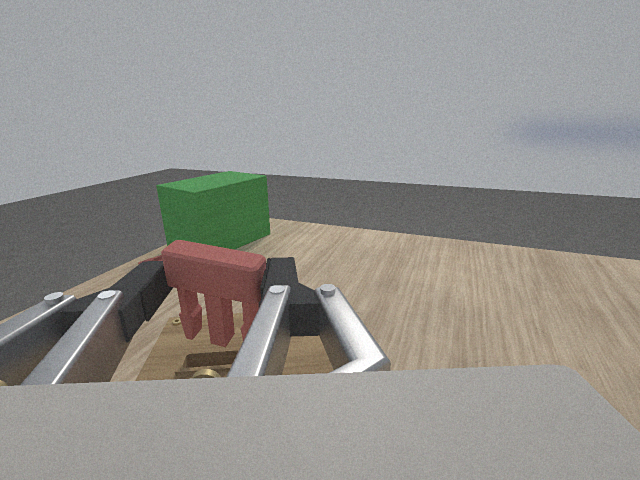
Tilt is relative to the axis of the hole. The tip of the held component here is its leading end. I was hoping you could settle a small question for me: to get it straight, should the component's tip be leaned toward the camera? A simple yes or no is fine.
Yes

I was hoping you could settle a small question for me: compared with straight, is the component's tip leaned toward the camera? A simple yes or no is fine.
No

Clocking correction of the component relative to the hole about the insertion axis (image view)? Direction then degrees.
CCW 20.0 deg

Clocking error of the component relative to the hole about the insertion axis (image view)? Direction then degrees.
CW 20.0 deg

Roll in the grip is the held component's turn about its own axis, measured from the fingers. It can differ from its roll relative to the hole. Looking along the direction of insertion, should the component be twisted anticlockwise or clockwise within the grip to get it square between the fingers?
anticlockwise

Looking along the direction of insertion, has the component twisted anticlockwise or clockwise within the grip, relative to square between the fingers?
clockwise

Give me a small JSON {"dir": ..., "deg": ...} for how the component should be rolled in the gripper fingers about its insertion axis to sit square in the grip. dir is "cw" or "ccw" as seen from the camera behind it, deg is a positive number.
{"dir": "ccw", "deg": 17.0}
